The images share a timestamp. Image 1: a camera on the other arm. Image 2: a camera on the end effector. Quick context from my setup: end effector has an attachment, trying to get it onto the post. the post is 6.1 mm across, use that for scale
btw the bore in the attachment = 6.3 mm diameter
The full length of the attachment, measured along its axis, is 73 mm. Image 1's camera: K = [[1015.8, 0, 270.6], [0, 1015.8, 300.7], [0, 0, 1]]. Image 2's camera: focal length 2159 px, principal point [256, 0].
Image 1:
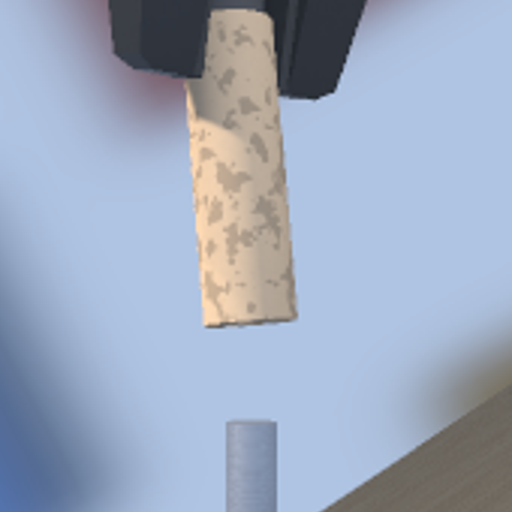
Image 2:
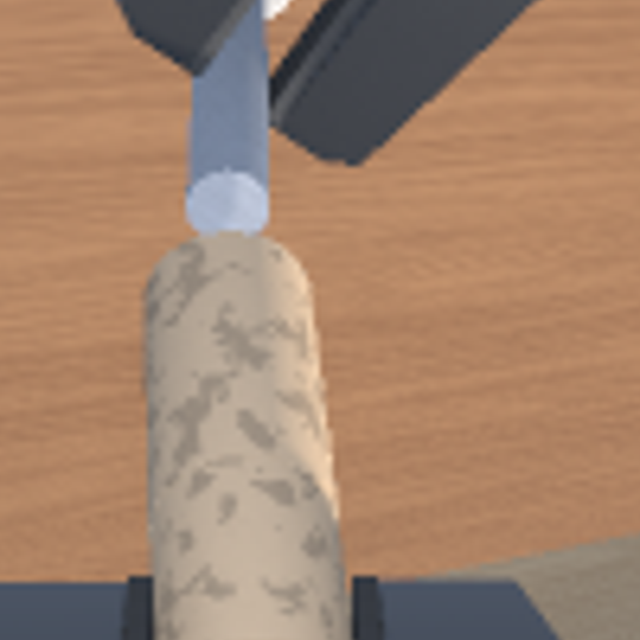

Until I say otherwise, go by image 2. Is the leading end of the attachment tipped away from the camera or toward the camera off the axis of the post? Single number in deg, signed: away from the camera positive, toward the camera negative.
-4
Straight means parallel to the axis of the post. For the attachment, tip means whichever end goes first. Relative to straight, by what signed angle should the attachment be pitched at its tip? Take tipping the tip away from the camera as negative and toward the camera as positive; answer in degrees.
-4°
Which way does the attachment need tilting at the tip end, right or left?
Right
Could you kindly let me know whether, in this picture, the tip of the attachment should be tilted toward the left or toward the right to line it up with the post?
The tip should be tilted toward the right.
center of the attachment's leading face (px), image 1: [251, 324]
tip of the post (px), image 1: [251, 422]
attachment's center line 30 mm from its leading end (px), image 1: [230, 75]
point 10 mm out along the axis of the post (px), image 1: [251, 337]
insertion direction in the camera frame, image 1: [0.00, 1.00, -0.03]
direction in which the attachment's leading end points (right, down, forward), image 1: [0.08, 1.00, -0.05]
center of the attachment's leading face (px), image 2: [227, 296]
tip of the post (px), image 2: [228, 207]
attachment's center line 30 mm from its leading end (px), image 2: [251, 629]
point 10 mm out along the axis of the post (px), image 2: [227, 283]
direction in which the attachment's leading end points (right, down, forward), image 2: [-0.06, -0.49, 0.87]
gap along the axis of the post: 11.6 mm
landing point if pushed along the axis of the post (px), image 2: [228, 207]
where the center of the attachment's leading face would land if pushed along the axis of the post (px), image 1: [251, 422]
